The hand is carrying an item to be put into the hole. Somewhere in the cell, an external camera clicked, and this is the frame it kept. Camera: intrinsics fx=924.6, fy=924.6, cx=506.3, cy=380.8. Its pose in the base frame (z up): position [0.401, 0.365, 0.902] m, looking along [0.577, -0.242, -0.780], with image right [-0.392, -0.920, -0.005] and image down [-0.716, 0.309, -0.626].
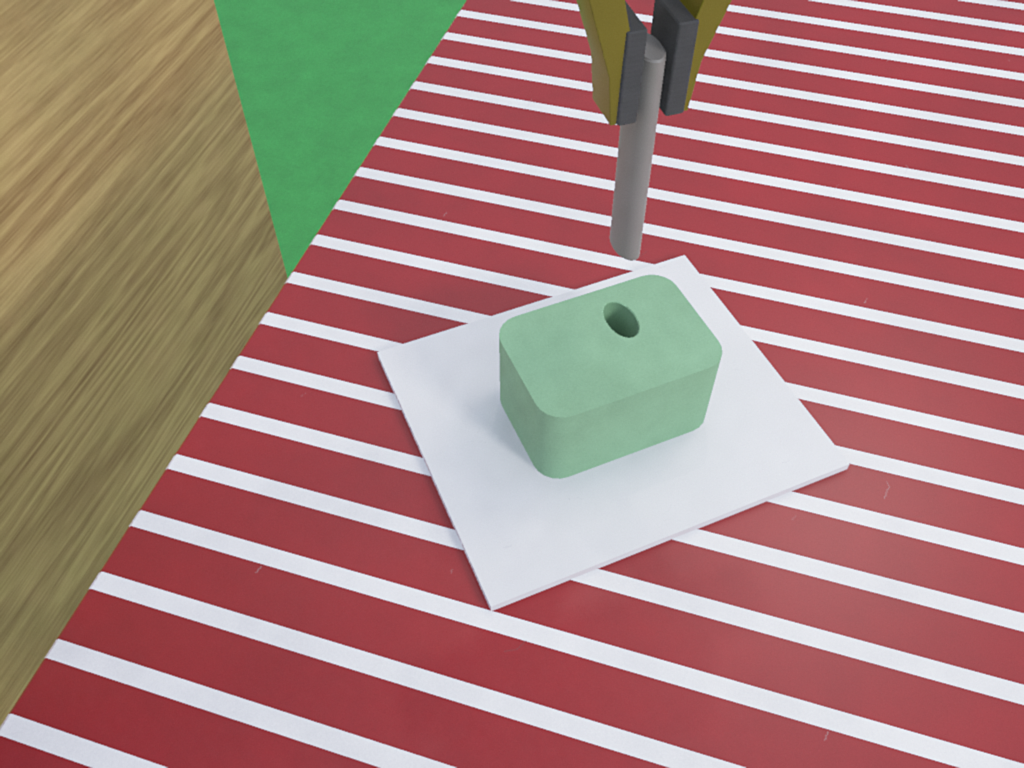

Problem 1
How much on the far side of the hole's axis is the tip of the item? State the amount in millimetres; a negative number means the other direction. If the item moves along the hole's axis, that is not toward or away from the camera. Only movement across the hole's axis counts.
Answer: 3.4

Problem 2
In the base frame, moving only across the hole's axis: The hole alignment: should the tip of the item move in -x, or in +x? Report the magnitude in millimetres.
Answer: -x, 4.2 mm

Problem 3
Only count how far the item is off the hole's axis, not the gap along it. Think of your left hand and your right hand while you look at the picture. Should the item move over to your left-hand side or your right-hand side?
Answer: It should move over to the right-hand side.

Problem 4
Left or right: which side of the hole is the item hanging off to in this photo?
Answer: left

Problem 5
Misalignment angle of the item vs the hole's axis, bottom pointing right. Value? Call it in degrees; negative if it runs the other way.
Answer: 1

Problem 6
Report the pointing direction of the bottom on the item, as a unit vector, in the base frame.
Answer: [0.00, -0.01, -1.00]

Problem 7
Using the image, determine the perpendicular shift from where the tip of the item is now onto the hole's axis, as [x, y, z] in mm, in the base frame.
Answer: [-4.2, -0.3, 0.0]

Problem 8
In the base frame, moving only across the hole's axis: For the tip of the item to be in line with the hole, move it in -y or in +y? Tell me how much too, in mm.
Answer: -y, 0.3 mm

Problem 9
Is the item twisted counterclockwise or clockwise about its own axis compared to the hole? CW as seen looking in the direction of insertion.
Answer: clockwise

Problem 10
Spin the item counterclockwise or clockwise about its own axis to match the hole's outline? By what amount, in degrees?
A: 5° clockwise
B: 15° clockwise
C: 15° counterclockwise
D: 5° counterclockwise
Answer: D

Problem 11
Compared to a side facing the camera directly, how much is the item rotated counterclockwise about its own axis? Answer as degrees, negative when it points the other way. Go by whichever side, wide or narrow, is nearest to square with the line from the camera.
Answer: 27

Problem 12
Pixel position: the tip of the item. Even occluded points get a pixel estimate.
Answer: [624, 245]

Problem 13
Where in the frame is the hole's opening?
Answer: [620, 319]

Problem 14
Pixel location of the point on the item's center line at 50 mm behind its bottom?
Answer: [635, 145]

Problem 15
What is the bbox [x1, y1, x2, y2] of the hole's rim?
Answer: [603, 301, 638, 337]

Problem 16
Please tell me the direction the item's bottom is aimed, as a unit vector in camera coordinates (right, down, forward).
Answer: [0.02, 0.62, 0.78]

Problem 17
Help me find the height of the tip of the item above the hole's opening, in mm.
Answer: 40.1 mm

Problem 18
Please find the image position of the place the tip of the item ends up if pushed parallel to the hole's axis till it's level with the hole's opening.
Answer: [615, 312]
